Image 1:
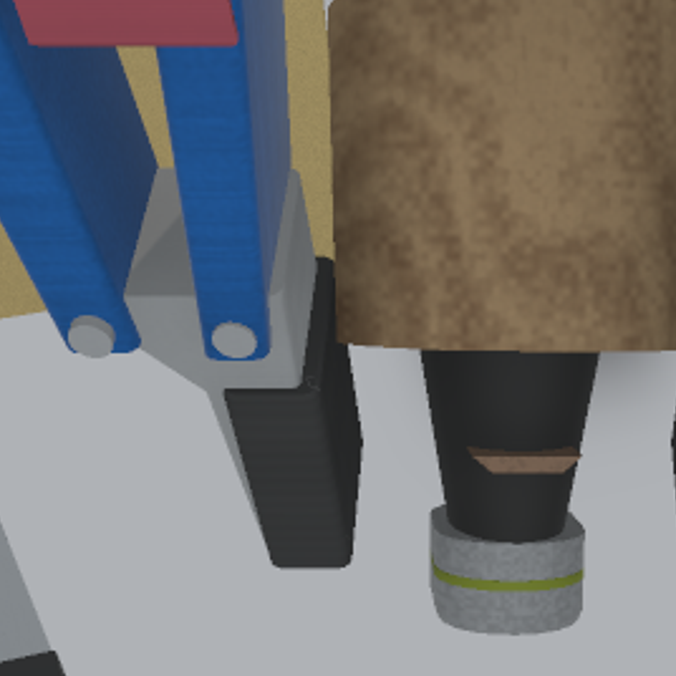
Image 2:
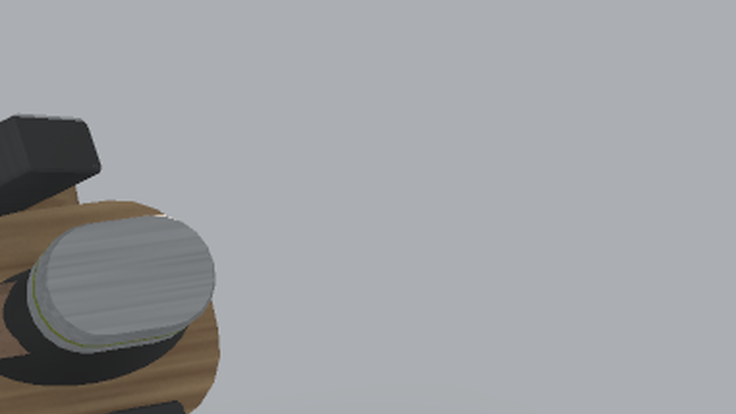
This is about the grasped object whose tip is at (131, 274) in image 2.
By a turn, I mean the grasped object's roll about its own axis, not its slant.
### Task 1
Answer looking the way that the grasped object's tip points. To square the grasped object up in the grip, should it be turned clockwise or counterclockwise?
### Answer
Clockwise

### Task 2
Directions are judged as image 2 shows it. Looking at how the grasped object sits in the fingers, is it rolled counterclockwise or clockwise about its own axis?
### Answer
Clockwise
